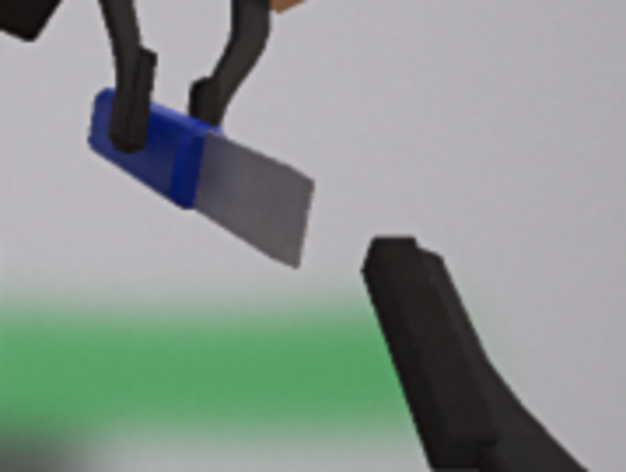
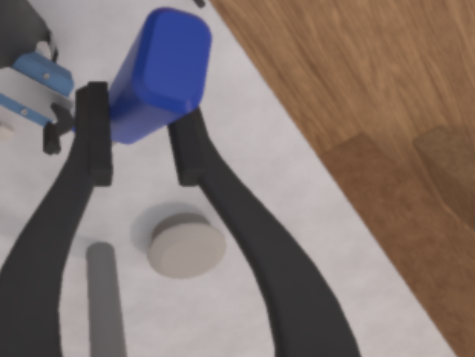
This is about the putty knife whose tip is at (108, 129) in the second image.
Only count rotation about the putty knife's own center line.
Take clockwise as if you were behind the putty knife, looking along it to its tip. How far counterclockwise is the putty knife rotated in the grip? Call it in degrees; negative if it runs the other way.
-16
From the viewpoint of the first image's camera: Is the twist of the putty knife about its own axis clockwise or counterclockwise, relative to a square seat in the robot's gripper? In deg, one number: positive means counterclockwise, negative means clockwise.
16
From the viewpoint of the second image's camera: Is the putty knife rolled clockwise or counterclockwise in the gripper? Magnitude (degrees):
clockwise, 16°
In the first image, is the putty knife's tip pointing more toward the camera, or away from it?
toward
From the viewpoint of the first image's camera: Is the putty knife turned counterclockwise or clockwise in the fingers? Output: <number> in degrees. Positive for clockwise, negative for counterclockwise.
-16
